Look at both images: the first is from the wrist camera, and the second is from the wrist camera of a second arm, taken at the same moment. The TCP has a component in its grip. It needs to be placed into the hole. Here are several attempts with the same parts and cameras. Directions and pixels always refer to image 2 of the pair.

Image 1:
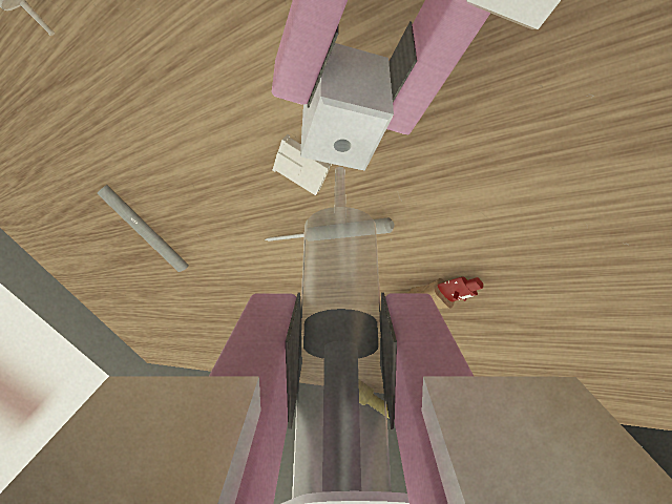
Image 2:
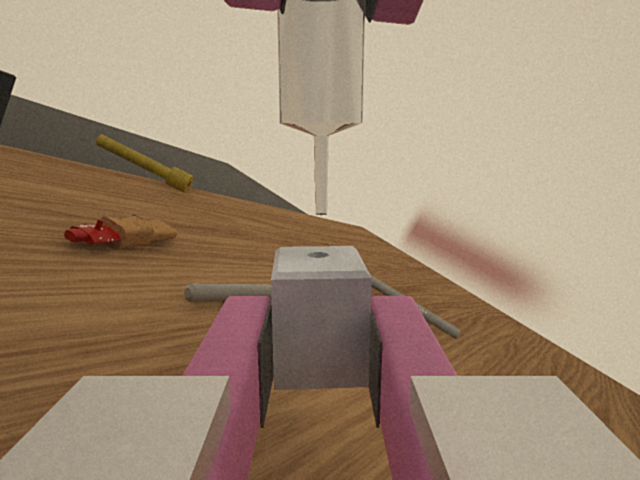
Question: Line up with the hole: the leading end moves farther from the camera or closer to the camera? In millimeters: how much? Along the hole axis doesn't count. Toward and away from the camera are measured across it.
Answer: 0 mm
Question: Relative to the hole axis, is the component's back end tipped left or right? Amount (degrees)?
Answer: 0.1 deg left
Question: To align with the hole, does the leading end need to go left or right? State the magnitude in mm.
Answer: 1 mm left
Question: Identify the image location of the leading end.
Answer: [321, 214]
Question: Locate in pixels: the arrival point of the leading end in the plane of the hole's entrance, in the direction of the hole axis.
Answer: [321, 254]

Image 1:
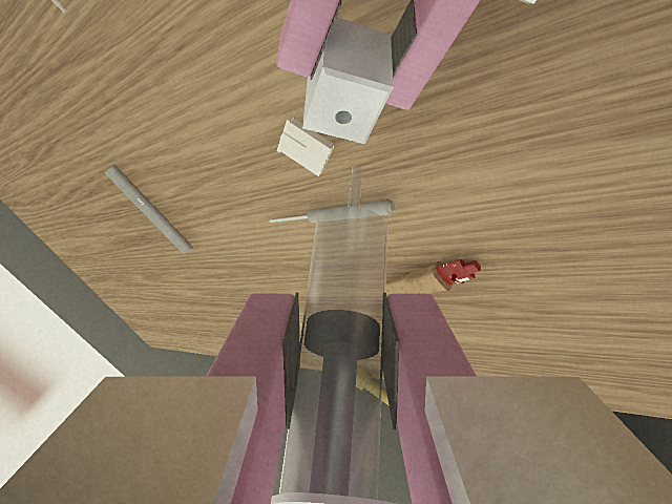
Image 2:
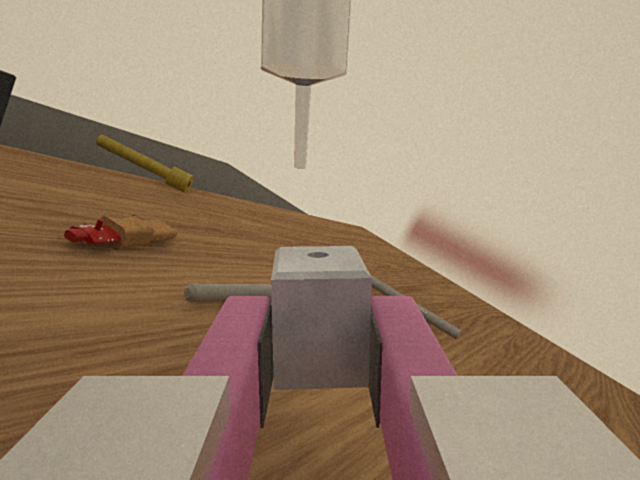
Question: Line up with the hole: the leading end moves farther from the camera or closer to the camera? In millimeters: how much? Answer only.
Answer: 2 mm farther
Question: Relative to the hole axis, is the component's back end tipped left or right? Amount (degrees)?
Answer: 2.9 deg right
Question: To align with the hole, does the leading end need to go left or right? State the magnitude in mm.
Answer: 5 mm right
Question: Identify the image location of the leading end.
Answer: [299, 168]
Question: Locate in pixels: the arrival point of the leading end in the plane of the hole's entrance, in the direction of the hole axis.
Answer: [300, 256]

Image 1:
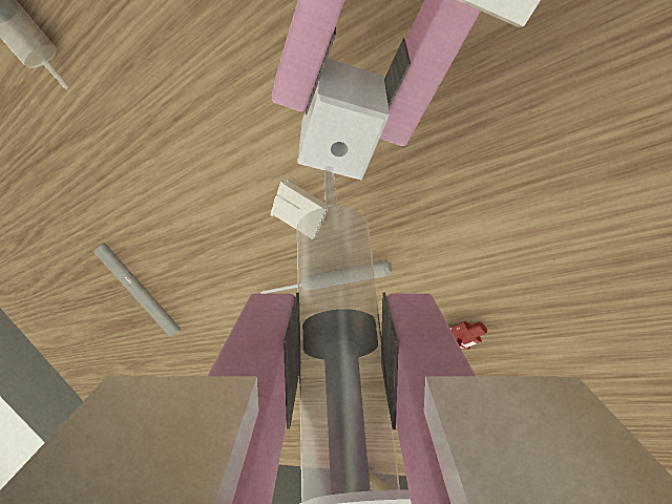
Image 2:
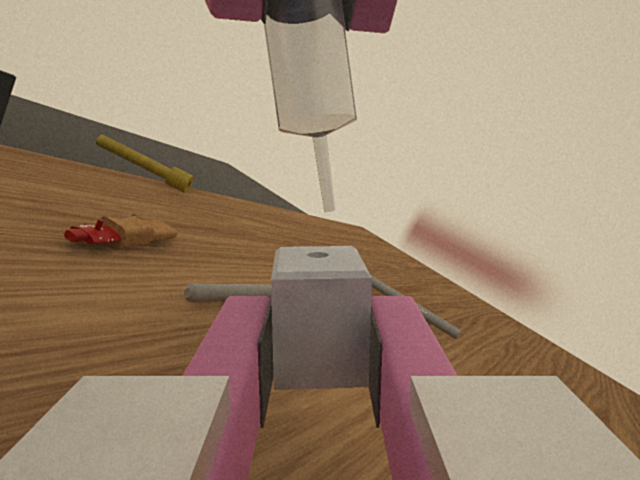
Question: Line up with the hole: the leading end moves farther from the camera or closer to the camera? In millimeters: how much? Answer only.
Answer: 1 mm closer
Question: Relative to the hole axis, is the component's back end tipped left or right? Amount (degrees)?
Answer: 8.1 deg left
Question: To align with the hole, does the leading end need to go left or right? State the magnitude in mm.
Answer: 3 mm left
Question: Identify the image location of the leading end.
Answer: [329, 211]
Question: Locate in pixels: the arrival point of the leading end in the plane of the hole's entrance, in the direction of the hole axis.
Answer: [329, 253]

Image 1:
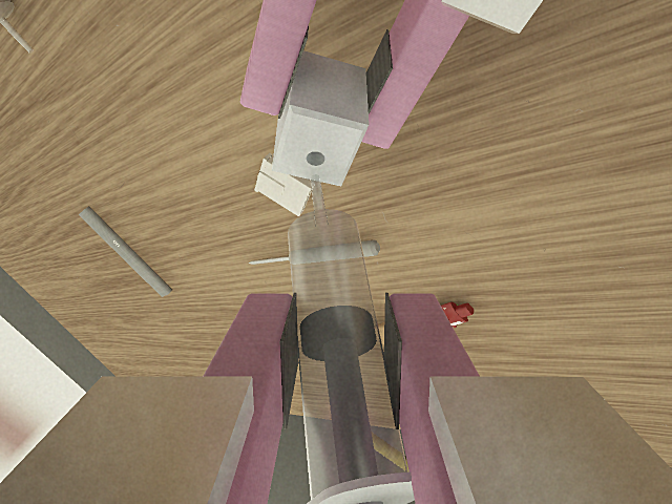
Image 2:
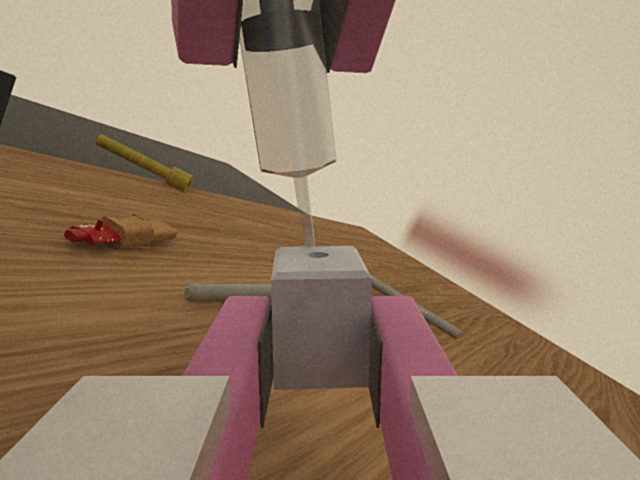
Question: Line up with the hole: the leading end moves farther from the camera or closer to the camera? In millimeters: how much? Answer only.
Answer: 8 mm closer
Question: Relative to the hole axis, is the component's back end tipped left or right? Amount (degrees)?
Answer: 7.2 deg left
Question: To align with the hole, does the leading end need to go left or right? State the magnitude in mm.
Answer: 2 mm right
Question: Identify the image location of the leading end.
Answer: [309, 246]
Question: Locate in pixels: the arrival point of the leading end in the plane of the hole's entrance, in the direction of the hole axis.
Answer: [309, 247]

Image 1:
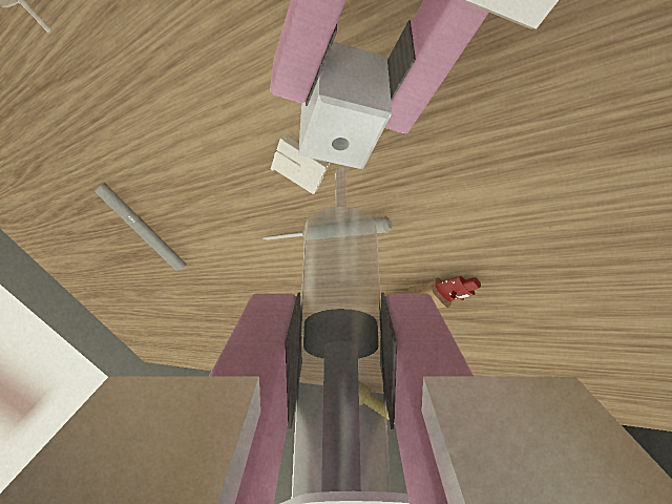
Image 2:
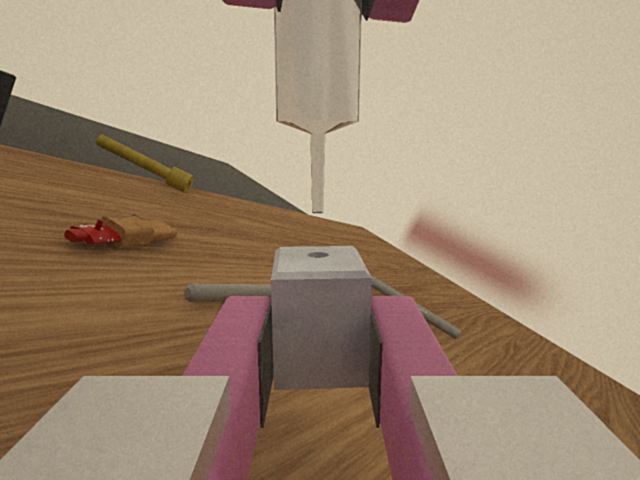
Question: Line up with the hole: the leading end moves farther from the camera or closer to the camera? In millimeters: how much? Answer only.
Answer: 0 mm
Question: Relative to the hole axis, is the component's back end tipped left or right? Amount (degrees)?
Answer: 0.0 deg
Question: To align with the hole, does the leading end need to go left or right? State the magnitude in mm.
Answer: 0 mm
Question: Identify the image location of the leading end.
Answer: [317, 212]
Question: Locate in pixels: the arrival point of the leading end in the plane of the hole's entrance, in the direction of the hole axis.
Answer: [317, 254]

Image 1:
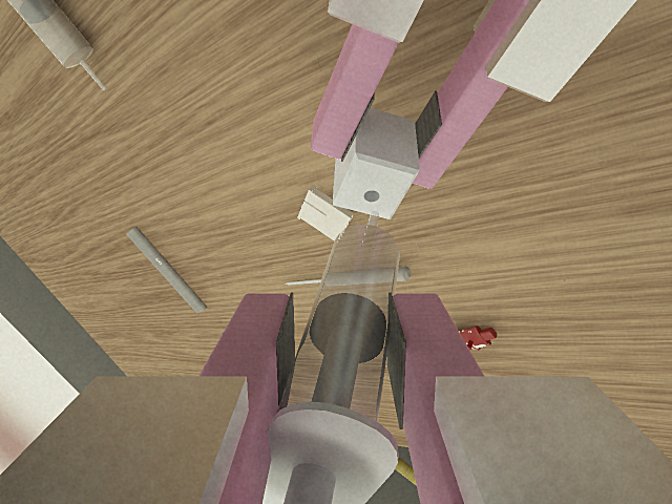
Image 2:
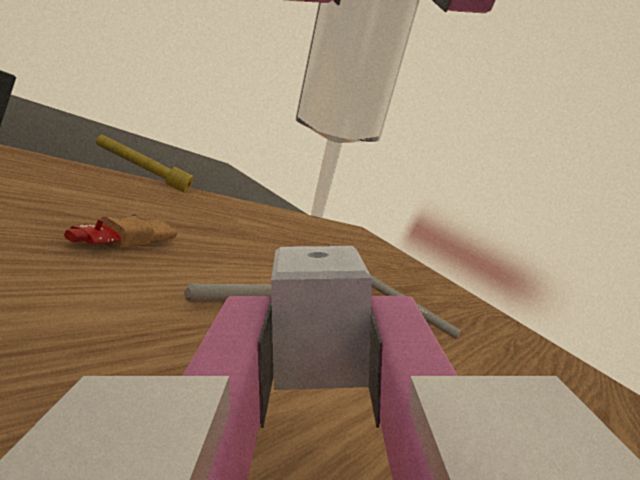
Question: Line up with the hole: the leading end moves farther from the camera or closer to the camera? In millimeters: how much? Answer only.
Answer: 2 mm farther
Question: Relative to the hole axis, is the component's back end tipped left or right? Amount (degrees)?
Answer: 12.8 deg right
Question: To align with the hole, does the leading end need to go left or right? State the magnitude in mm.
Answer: 0 mm
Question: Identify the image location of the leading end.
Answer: [316, 216]
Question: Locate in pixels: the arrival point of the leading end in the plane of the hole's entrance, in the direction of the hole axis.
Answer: [316, 256]
